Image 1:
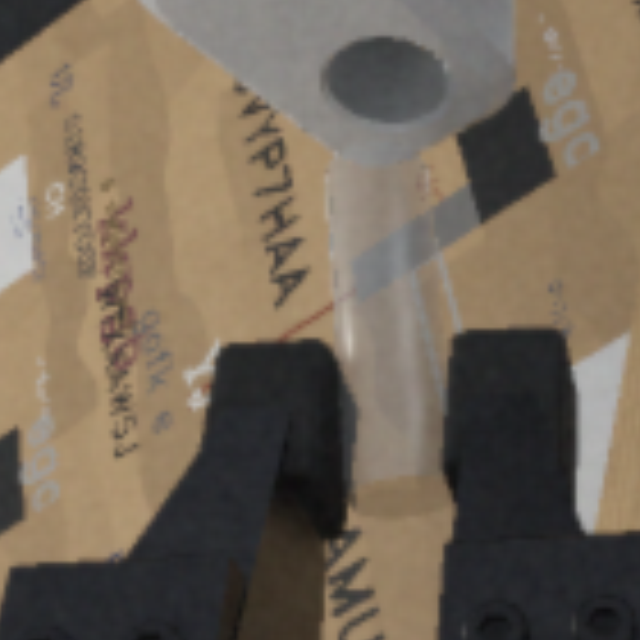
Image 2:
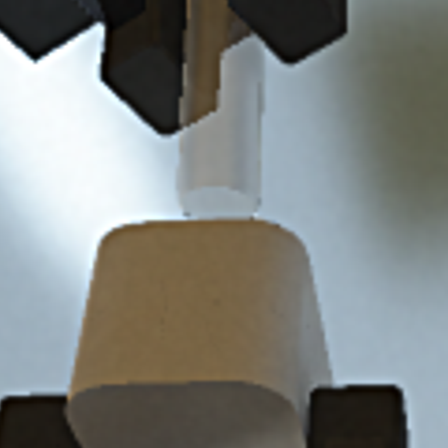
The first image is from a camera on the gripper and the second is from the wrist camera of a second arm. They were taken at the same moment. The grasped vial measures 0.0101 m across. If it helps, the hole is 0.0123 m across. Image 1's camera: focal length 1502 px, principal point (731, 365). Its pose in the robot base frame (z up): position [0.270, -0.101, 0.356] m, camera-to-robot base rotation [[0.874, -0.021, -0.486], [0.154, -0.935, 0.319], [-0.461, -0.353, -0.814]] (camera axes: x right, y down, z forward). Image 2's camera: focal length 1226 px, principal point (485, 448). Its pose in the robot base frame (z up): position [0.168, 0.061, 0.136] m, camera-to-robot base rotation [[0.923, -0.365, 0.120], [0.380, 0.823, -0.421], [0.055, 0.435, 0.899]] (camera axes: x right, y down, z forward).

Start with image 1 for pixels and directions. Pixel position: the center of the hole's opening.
(387, 86)
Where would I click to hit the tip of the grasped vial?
(377, 167)
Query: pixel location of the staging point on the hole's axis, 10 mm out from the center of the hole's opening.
(384, 157)
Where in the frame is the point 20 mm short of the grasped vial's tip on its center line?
(391, 344)
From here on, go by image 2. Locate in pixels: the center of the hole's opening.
(224, 272)
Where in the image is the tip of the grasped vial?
(218, 208)
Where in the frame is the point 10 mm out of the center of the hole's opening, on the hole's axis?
(231, 211)
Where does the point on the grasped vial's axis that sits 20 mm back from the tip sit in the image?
(223, 78)
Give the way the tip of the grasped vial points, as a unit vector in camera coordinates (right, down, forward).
[0.05, 0.92, -0.40]
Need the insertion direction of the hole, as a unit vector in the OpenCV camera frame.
[0.03, 0.84, -0.55]
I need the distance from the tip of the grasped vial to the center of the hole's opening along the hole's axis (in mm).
10.1
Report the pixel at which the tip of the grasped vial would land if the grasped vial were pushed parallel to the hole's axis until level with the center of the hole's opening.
(210, 270)
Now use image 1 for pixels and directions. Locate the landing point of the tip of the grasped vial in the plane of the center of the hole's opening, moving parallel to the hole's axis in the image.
(380, 95)
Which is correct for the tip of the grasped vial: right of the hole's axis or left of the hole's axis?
Left
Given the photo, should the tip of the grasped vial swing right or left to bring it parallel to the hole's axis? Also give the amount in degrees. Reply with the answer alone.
6 degrees right
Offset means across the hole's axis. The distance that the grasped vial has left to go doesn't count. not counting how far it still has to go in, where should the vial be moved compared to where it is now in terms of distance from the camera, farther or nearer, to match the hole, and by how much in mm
nearer, 1.5 mm
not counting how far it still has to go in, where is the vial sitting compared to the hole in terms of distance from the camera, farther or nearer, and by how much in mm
farther, 1.5 mm
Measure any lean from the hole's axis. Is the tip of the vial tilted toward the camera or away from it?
toward
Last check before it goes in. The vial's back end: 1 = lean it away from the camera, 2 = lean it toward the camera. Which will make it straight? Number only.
2
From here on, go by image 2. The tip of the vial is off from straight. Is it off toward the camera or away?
away
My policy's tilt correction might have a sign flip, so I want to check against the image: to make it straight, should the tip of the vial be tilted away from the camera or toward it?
The tip should be tilted toward the camera.
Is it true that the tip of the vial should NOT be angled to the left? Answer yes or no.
no
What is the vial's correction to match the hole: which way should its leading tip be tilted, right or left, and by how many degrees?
Left, 4 degrees
